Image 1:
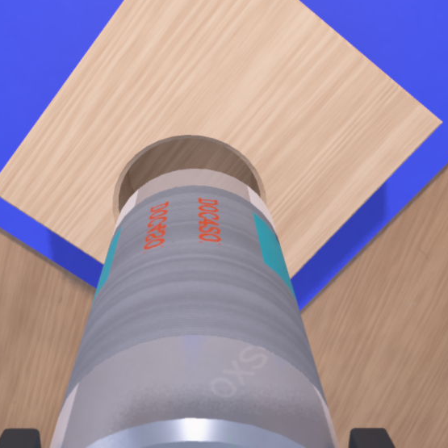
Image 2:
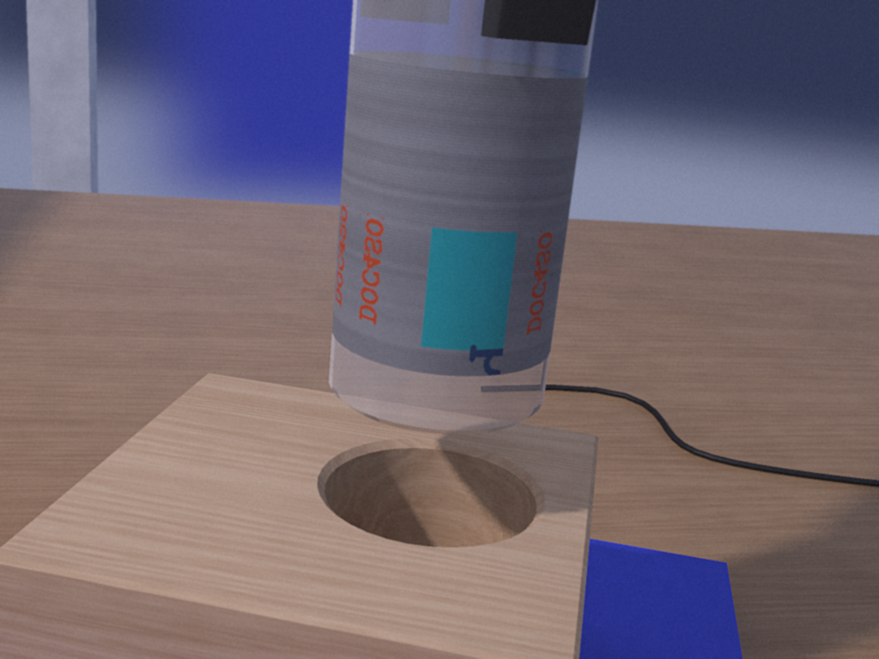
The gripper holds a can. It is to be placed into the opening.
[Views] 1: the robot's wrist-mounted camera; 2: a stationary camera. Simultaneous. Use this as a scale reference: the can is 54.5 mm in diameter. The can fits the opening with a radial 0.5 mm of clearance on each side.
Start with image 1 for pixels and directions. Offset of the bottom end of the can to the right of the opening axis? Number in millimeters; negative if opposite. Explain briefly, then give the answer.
Leading end at [195, 240], opening at [189, 208]
Gap along the axis ≈ 25.9 mm
Pushed straight in, it lands at [195, 207]
Its miss has a component of 5.5 px to the right
Scale that way ≈ 2.59 px/mm
Offset = 5.5 / 2.59 = 2.1 mm
Answer: +2.1
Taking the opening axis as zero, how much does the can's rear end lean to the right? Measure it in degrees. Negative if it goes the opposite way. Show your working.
Leading end at [195, 240]
50 mm back along its center line: [195, 340]
If it were straight, that would be at [195, 340]
The difference has a component of 0.0 px to the left
At about 3.98 px/mm, that's 0.0 / 3.98 = 0.0 mm
Its rear end leans asin(0.0 / 50) = 0° that way
Answer: 0
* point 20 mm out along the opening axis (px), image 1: [189, 233]
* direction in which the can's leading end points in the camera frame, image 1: [0.00, -0.32, 0.95]
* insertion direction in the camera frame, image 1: [0.00, -0.32, 0.95]
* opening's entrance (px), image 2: [431, 487]
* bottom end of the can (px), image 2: [435, 392]
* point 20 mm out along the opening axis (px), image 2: [438, 417]
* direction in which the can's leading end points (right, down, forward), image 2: [-0.09, 0.94, 0.31]
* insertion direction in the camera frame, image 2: [-0.09, 0.94, 0.31]
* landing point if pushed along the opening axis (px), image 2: [426, 483]
